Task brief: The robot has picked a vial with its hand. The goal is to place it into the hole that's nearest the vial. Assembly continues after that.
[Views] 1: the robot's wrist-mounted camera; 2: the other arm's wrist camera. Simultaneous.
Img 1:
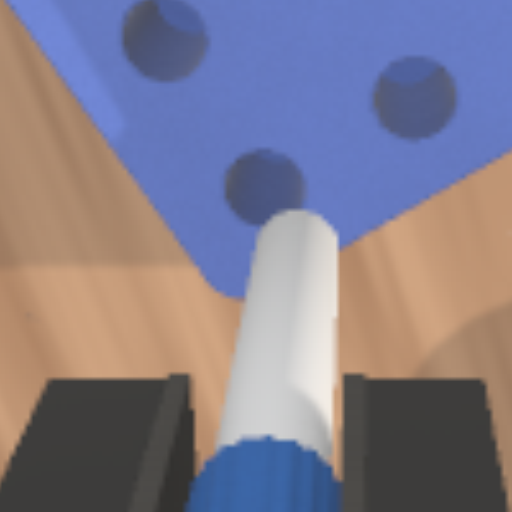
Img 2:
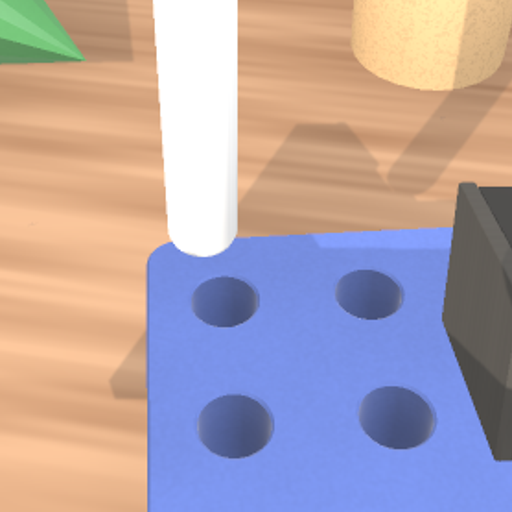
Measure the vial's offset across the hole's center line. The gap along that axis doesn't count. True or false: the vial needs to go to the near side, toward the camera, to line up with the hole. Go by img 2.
False

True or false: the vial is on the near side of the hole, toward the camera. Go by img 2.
True

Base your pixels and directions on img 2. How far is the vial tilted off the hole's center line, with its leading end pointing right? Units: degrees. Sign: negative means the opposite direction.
0.0

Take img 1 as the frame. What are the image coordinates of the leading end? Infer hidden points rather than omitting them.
[297, 246]

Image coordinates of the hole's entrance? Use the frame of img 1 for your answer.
[264, 191]

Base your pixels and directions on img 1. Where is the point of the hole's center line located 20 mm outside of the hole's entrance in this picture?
[251, 254]

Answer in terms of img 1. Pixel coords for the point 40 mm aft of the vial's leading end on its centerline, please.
[275, 436]

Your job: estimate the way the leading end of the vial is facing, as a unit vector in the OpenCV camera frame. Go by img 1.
[0.00, -0.43, 0.90]

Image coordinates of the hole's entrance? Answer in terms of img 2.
[224, 299]

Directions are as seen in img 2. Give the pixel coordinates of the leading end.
[203, 234]

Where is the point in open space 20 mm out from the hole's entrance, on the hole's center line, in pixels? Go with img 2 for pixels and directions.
[222, 192]

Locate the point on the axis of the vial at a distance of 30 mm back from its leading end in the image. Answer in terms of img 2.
[196, 28]

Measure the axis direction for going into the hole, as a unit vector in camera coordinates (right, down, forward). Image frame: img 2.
[0.02, 0.75, 0.66]

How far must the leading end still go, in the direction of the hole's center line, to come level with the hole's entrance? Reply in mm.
16.5 mm

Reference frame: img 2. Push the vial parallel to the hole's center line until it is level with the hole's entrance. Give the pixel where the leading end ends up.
[205, 320]

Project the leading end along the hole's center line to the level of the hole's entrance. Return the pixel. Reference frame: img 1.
[303, 194]

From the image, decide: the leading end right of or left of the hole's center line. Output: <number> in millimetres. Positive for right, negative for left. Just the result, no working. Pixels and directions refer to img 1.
4.5
